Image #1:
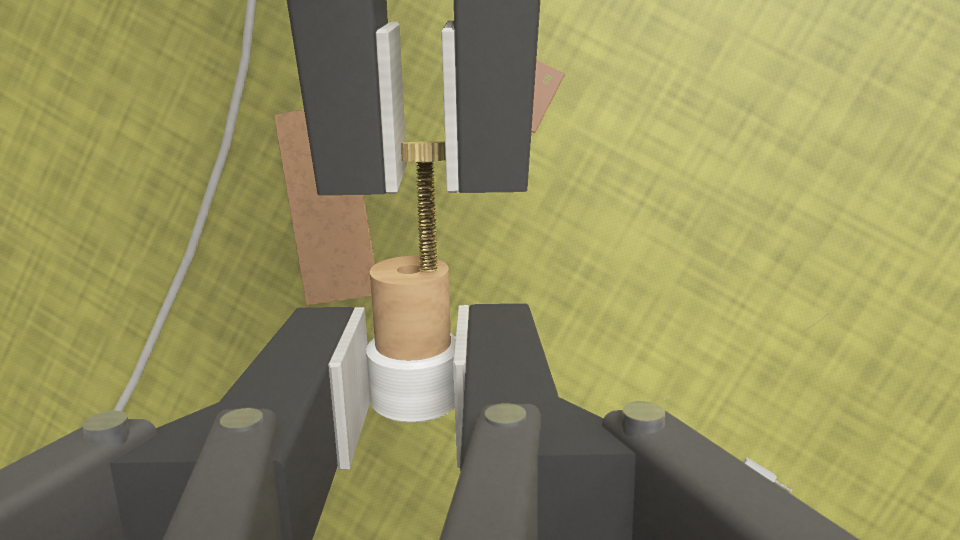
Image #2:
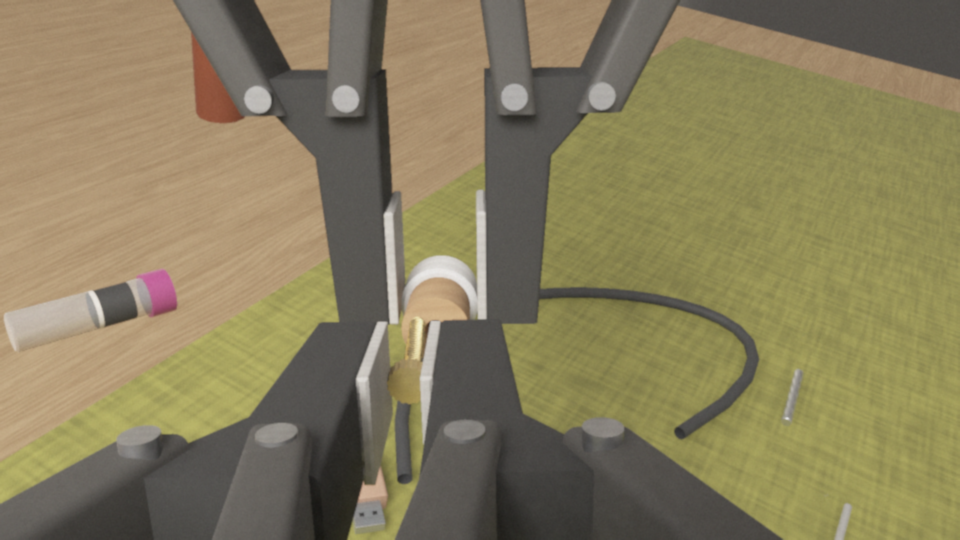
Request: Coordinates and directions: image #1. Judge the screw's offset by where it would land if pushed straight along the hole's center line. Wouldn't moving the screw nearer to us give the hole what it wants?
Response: No
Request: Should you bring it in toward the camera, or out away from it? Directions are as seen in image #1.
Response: Out away from it
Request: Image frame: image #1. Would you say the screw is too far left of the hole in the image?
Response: No
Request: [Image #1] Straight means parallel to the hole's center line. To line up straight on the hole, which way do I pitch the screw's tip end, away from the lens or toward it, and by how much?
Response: Away from the lens, 10°
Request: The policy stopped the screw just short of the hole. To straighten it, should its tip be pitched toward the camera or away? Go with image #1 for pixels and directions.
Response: Its tip should be pitched away from the camera.
